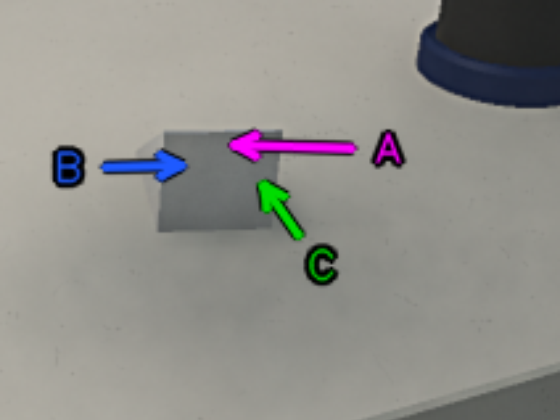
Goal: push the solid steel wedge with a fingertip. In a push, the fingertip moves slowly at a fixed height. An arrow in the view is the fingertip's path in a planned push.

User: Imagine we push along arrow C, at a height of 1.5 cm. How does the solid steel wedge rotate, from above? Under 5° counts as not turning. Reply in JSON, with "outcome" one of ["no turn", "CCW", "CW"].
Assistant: {"outcome": "CCW"}
